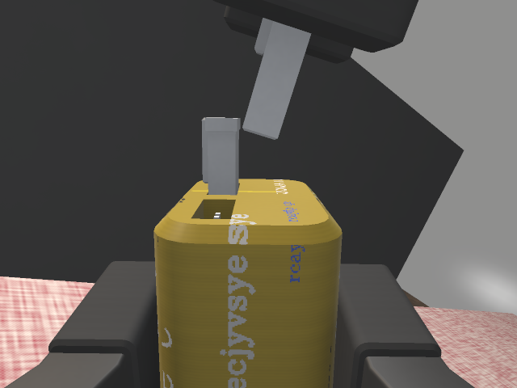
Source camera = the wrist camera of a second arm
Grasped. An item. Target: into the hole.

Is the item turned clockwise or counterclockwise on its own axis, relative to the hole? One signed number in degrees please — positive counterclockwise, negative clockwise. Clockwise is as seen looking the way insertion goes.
-0.9
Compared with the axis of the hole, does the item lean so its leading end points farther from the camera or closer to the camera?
farther
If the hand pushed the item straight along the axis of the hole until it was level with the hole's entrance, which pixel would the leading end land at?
(259, 208)
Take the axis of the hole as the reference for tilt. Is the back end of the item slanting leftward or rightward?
It slants rightward.
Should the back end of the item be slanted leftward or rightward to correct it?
It should be slanted leftward.
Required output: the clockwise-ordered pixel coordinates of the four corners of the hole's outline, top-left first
(203, 199), (235, 199), (230, 219), (190, 218)
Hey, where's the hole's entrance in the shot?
(215, 208)
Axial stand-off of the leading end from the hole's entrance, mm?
10.9 mm
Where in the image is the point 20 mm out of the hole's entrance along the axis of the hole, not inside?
(214, 58)
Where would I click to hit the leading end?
(260, 130)
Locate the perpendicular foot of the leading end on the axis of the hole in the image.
(215, 129)
